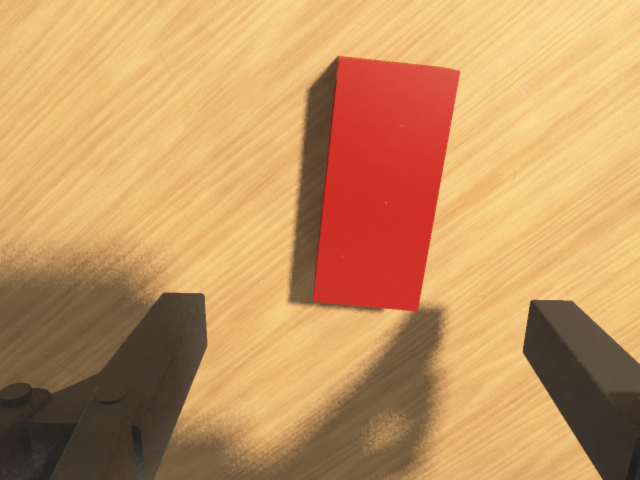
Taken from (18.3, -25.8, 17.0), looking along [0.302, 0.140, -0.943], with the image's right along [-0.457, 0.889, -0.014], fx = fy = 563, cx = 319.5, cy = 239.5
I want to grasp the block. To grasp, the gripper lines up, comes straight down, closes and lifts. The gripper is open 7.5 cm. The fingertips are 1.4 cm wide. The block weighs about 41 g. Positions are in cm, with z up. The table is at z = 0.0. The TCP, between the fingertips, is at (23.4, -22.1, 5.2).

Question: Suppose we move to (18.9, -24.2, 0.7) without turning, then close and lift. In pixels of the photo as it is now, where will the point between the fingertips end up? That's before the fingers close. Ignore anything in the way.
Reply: (368, 90)

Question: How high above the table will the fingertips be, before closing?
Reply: 0.7 cm

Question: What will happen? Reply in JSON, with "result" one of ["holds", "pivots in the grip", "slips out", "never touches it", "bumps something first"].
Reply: {"result": "holds"}

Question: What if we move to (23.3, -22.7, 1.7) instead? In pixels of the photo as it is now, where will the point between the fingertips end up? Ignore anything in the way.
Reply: (343, 257)

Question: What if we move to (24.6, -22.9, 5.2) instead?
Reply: (313, 350)
